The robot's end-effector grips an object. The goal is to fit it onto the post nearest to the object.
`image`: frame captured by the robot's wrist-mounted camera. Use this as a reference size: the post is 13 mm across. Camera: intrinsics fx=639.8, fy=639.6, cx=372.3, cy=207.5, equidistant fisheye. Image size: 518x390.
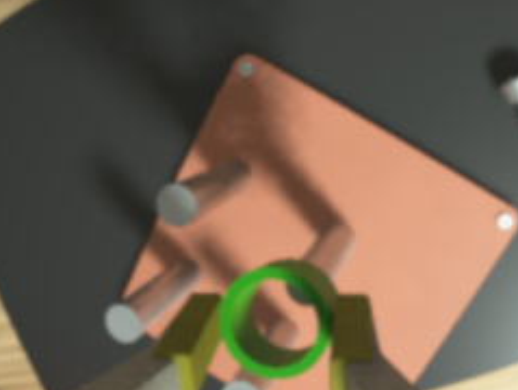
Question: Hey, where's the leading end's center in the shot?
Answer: (291, 309)
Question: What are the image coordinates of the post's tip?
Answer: (306, 285)
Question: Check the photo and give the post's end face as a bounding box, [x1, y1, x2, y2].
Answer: [285, 264, 328, 306]
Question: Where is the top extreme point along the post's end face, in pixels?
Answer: (306, 264)
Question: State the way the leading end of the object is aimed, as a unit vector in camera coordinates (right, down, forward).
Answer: [0.12, -0.04, 0.99]
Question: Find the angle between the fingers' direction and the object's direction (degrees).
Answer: 14°
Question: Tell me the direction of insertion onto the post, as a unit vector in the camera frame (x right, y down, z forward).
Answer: [0.11, -0.20, 0.97]
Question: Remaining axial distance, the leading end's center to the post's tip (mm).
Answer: 6 mm
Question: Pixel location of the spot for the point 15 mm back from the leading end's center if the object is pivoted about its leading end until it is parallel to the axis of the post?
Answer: (277, 329)
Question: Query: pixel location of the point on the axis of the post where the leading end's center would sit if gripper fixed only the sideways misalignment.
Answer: (302, 292)
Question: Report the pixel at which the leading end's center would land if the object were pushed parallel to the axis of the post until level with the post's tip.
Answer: (295, 303)
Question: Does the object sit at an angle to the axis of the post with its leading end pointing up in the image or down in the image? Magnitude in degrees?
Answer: Down, 9°
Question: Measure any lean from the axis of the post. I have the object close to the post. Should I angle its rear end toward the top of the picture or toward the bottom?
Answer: Bottom
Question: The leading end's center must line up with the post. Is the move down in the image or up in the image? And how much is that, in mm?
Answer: Up, 5 mm
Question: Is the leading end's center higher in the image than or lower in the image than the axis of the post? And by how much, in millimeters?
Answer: Lower, 5 mm
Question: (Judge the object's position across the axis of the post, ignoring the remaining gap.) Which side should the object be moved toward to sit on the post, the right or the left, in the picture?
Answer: right
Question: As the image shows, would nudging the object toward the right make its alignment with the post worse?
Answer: No
